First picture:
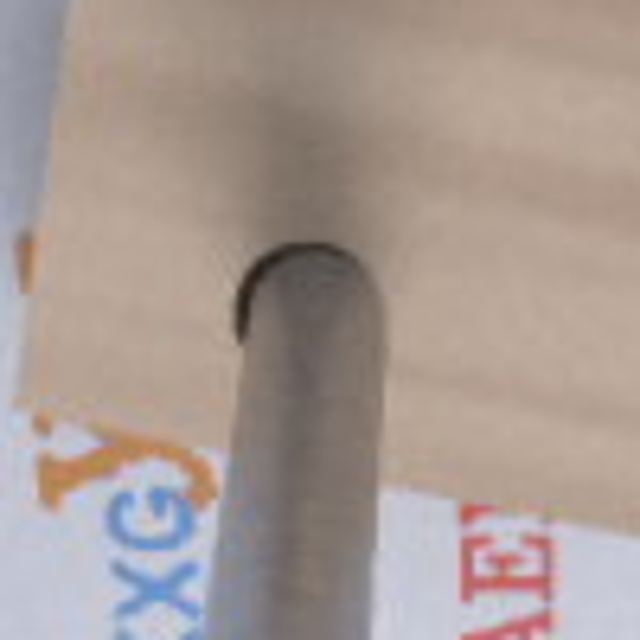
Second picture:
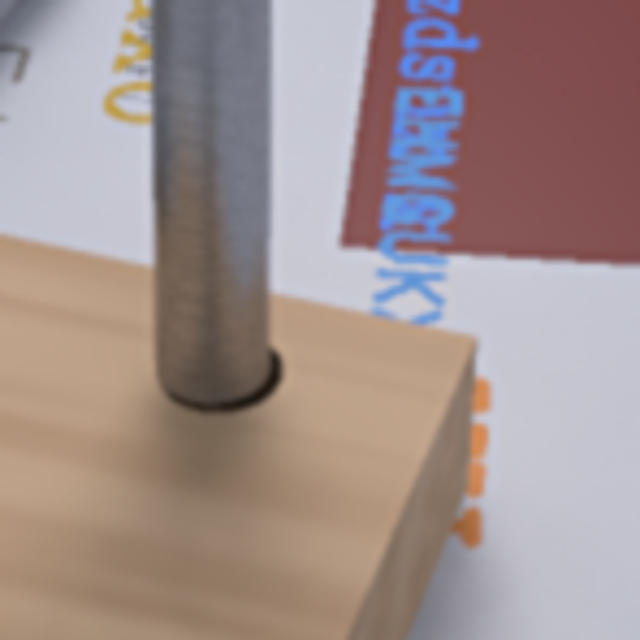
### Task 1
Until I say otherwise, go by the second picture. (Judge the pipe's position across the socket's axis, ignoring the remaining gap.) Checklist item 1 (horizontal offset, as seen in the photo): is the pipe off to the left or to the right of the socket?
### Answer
Left
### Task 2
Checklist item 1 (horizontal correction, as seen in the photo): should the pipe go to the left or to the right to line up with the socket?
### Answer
Right
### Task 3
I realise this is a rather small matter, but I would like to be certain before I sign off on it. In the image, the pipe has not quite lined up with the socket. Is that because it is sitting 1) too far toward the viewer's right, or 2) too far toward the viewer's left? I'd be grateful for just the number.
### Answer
2
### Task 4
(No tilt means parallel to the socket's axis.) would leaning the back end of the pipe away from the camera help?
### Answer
no
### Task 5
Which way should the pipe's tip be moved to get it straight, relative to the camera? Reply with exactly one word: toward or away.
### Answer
away
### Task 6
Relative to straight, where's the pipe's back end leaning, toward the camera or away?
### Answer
It's leaning away from the camera.
